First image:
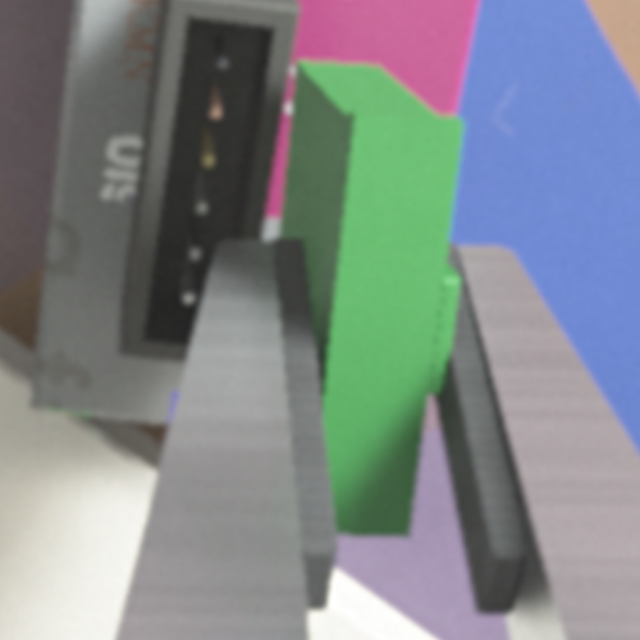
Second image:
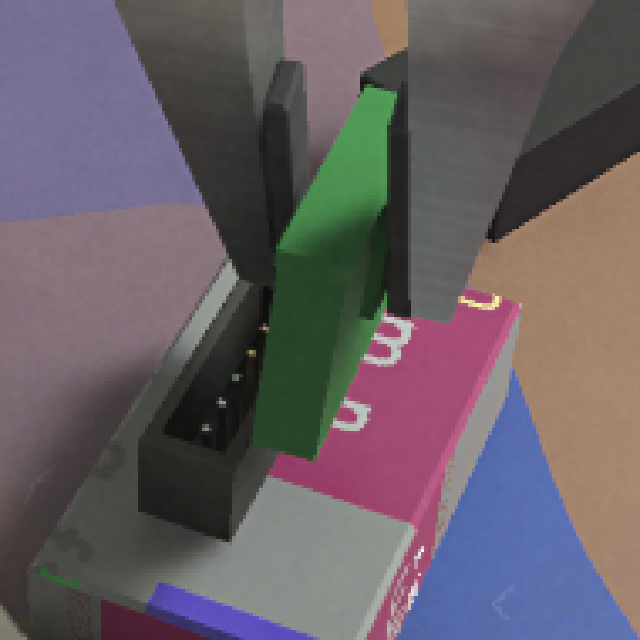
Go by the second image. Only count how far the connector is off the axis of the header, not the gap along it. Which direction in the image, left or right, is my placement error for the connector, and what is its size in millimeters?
Right, 8.5 mm

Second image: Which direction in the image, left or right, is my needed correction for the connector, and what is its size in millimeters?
Left, 8.5 mm

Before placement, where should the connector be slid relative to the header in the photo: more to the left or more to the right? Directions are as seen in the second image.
It should be slid more to the left.

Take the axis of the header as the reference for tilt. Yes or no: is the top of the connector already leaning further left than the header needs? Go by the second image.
no

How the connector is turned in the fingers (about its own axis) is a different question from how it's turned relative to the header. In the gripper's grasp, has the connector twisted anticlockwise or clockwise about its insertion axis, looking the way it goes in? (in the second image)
Clockwise

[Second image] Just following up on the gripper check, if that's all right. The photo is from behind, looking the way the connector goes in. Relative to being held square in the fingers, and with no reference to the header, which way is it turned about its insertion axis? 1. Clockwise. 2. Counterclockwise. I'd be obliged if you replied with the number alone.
1

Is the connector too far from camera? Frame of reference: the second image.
No

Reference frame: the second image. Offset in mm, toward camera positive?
4.4 mm

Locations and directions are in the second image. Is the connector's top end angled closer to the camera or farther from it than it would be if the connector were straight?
It's angled farther from the camera.

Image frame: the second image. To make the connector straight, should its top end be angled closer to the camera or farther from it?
It should be angled closer to the camera.

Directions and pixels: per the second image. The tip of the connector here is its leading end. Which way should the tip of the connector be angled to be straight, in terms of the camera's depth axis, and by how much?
Away from the camera, 3.2°

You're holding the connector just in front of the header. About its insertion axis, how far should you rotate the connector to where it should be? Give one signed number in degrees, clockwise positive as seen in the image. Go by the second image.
+3.1°

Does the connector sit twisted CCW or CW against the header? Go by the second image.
It sits twisted 3.1° CCW.
